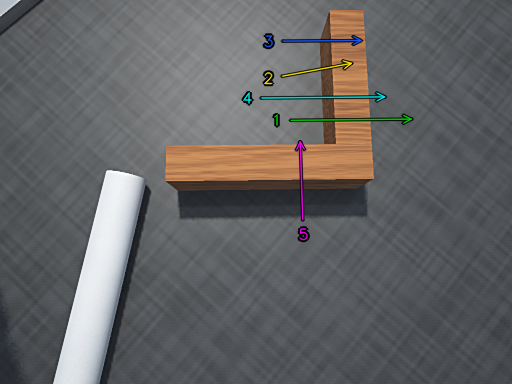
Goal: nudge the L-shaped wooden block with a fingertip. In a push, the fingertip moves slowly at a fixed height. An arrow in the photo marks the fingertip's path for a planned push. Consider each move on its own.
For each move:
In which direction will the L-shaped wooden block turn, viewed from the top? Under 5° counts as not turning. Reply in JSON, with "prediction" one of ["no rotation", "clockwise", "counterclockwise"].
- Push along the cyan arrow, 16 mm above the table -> {"prediction": "clockwise"}
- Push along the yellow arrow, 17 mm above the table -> {"prediction": "clockwise"}
